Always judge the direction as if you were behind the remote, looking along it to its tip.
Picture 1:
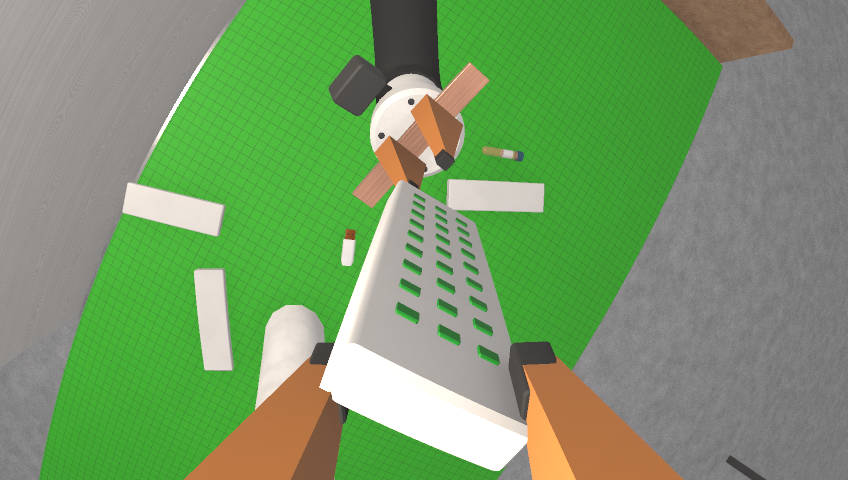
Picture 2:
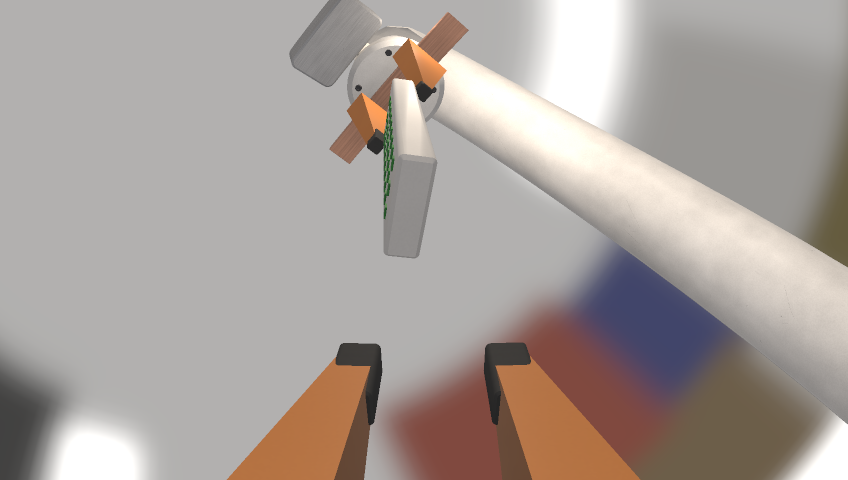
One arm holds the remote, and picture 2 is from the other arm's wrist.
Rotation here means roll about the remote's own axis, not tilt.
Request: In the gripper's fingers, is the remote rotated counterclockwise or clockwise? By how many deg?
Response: Clockwise, 32°

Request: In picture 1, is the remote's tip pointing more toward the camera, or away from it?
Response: Away

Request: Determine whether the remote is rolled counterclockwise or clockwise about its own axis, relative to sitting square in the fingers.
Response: Clockwise
